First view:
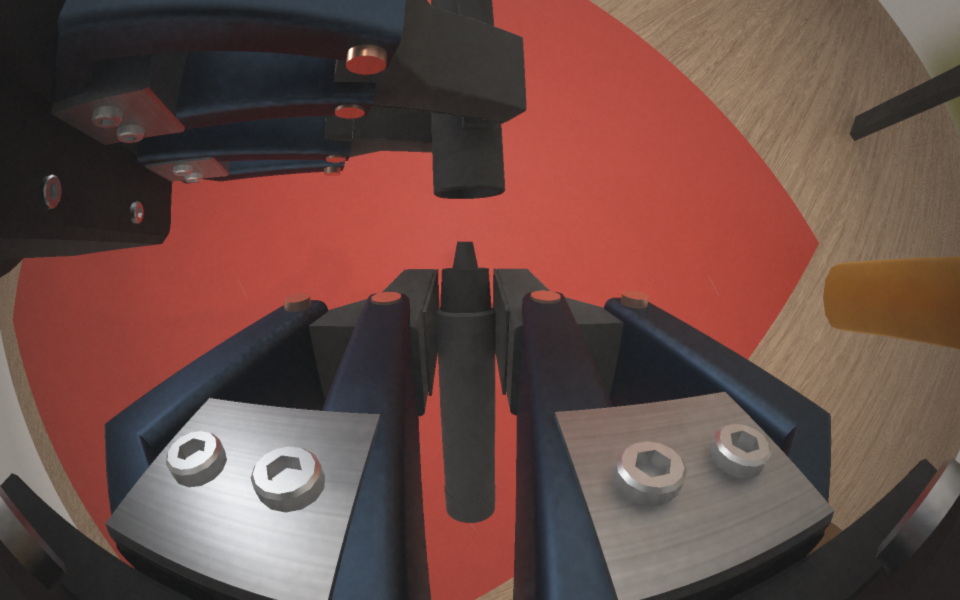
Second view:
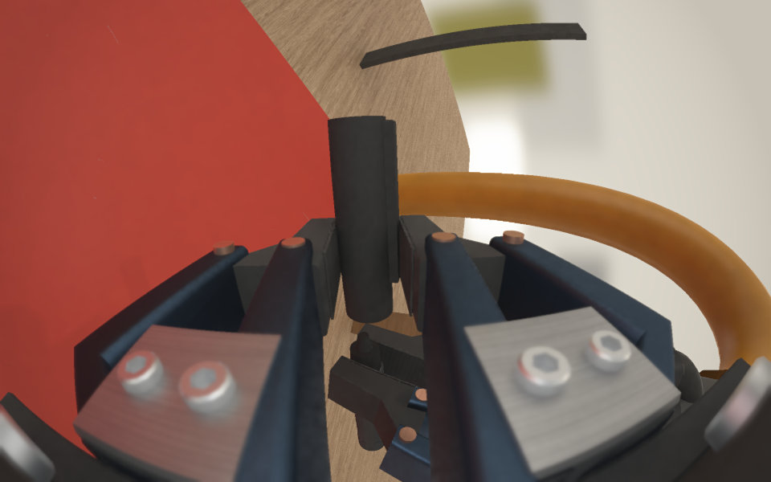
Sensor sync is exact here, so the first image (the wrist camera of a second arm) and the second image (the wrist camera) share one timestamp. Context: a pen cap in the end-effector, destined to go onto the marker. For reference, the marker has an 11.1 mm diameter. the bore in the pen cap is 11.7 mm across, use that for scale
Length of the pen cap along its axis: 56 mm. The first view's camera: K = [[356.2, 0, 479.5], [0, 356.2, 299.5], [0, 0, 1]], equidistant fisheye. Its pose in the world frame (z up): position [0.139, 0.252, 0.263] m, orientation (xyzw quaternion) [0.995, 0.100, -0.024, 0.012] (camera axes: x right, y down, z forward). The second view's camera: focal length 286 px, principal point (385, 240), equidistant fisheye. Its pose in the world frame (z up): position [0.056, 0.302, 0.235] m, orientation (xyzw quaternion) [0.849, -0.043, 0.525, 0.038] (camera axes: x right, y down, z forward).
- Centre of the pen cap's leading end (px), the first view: (469, 193)
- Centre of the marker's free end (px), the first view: (465, 241)
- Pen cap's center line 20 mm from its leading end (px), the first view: (465, 105)
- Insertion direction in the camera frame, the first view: [0.01, 0.99, 0.14]
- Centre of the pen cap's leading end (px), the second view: (369, 309)
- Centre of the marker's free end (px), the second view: (363, 334)
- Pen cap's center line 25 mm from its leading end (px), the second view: (363, 234)
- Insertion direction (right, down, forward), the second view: [0.01, 0.94, 0.34]
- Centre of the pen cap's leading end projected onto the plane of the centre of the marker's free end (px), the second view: (370, 334)
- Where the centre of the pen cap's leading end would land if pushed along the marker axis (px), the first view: (469, 241)
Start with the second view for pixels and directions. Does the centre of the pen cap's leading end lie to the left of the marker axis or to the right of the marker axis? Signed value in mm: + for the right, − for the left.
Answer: 2.5
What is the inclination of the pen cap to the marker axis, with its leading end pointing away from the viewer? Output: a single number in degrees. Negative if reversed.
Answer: 1.5
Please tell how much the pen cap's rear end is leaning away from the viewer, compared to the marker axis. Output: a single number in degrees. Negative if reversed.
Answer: -1.5
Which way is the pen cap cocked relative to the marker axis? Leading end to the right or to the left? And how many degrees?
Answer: Right, 1.7 deg
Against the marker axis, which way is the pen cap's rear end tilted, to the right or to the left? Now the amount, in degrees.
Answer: Left, 1.7 deg
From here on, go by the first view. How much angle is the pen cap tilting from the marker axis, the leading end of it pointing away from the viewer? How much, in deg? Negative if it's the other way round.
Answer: -0.9
